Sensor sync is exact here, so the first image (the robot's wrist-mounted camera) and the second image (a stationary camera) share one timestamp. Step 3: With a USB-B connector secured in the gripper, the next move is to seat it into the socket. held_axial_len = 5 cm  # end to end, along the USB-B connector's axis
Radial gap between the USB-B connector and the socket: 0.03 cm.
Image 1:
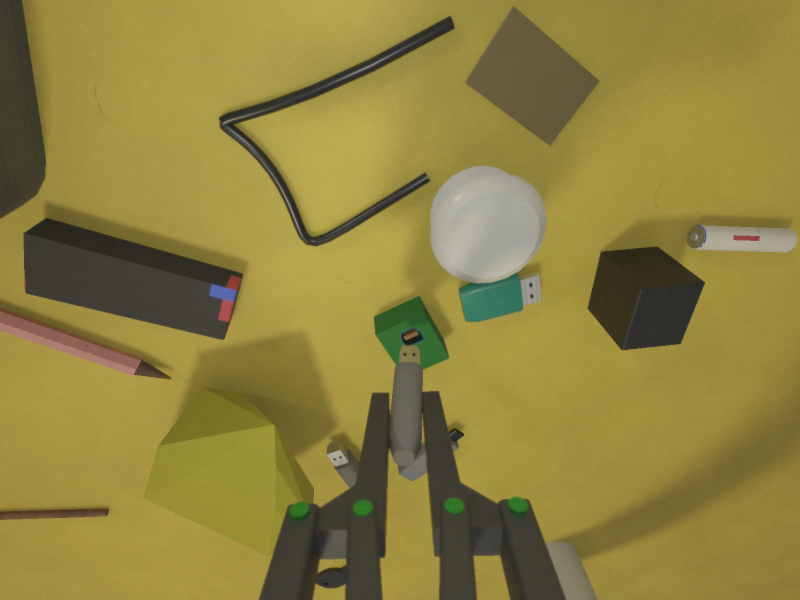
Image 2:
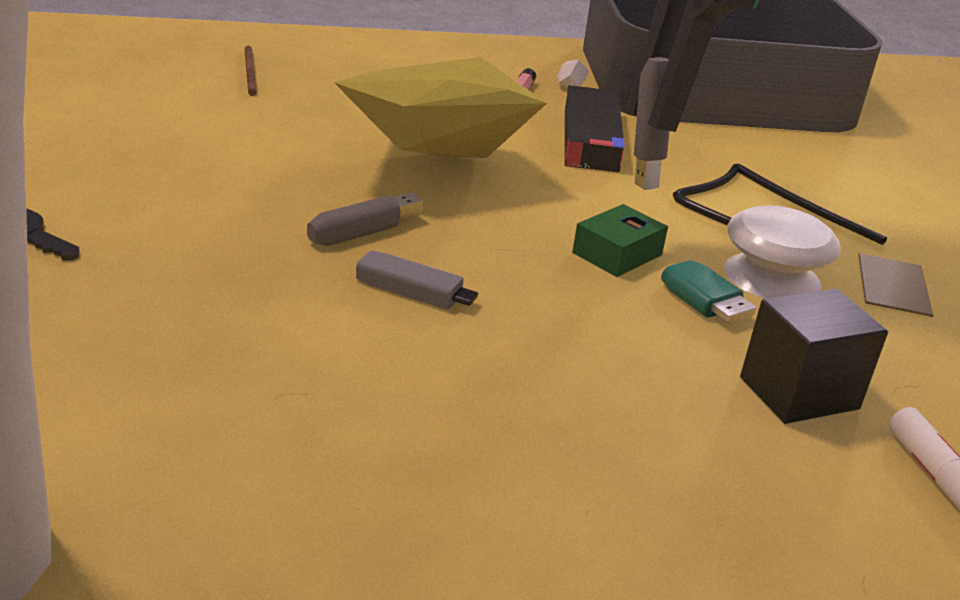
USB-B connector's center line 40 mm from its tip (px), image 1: (405,433)
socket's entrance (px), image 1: (411,336)
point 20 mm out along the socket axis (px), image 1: (417,368)
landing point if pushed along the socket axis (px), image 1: (405,330)

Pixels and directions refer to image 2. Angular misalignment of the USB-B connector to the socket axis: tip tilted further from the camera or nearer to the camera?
nearer

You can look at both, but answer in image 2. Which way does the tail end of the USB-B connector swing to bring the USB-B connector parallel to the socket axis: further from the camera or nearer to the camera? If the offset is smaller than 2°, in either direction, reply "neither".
nearer
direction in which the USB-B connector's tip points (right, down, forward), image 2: [-0.03, 0.92, 0.40]
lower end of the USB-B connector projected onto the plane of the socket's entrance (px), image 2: (640,218)
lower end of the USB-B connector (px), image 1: (410,351)
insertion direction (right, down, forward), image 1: [-0.10, -0.55, 0.83]
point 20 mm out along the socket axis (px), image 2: (643,176)
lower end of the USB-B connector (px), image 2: (647,186)
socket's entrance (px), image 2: (634,222)

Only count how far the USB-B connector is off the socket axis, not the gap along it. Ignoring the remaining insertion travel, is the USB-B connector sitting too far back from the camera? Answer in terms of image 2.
Yes.

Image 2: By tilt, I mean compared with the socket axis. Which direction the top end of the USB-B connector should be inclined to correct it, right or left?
It should be inclined to the right.

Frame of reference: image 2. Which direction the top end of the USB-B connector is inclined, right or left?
It is inclined to the left.

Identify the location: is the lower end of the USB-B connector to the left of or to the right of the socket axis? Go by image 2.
right
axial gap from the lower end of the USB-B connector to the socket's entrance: 14.4 mm

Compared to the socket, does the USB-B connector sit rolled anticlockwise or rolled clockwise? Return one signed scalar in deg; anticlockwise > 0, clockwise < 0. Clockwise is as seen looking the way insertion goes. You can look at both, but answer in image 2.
-25

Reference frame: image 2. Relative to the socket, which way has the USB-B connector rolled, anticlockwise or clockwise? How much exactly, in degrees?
clockwise, 25°
